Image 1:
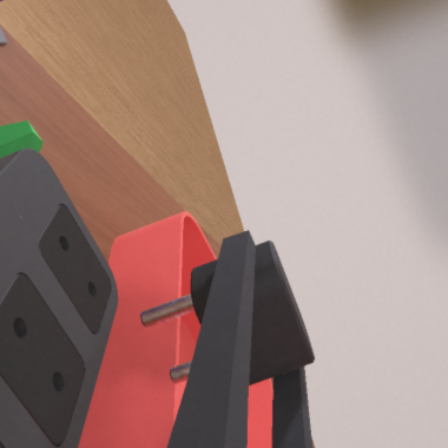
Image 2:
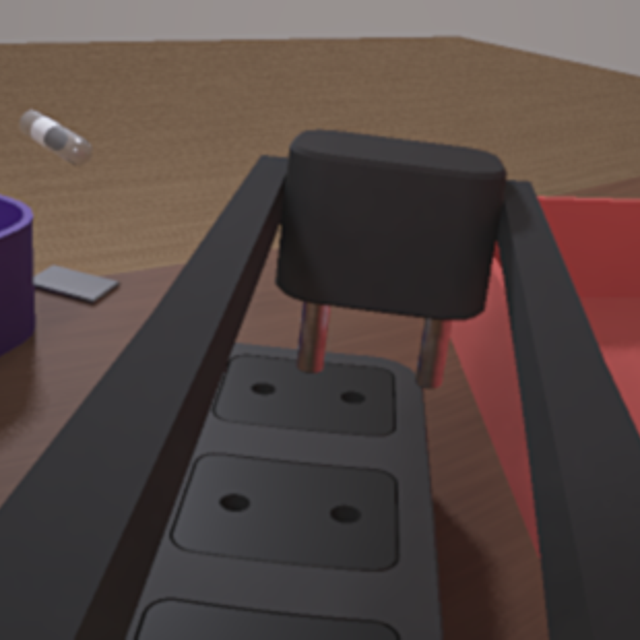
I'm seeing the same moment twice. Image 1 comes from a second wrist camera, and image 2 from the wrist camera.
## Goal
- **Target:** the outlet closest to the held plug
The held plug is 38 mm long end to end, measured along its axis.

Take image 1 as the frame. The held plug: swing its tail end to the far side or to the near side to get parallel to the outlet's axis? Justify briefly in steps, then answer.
Leading end at (157, 348)
30 mm back along its center line: (266, 309)
If it were straight, that would be at (265, 309)
The difference has a component of 1.1 px to the far side
At about 0.61 px/mm, that's 1.1 / 0.61 = 1.8 mm
Its tail end leans asin(1.8 / 30) = 3° that way, so its leading end points to the near side
Answer: near side
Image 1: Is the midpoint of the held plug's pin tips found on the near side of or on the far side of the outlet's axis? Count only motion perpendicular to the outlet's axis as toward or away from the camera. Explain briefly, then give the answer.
Image 1: leading end at (157, 348), outlet at (39, 355)
Image 2: leading end at (368, 377), outlet at (289, 509)
Let g be the gap along the axis, d the offset away from image 1's camera, and s the offset downward in image 1
s ≈ 8.5 mm
In image 1 it looks 27.1 mm out along the axis: 0.86 g + 0.51 d - 0.02 s = 27.1
In image 2 it looks 10.9 mm across the axis (right is positive): 0.61 d + 0.79 s = 10.9
Solving: g = 27.6 mm, d = 6.9 mm
Answer: far side
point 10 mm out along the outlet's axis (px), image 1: (75, 342)
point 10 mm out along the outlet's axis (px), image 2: (293, 463)
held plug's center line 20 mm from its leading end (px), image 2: (384, 261)
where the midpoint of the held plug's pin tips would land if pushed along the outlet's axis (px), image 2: (353, 512)
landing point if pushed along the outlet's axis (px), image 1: (61, 383)
